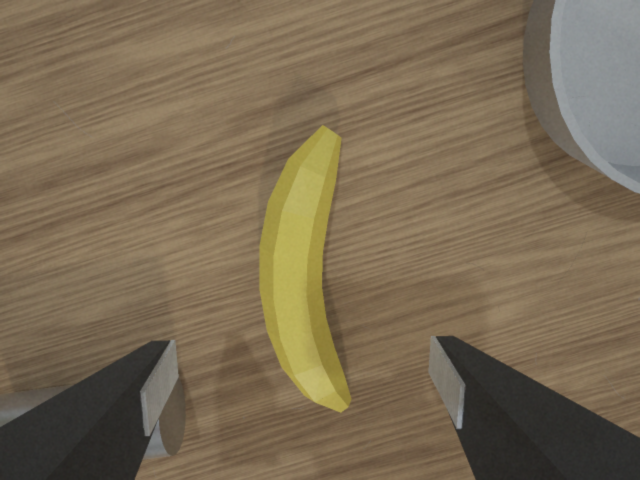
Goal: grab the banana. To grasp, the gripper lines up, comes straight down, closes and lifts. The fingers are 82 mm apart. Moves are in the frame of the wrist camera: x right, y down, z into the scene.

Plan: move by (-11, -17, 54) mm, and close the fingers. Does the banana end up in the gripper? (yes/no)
yes

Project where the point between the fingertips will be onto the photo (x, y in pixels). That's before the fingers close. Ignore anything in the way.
(283, 286)
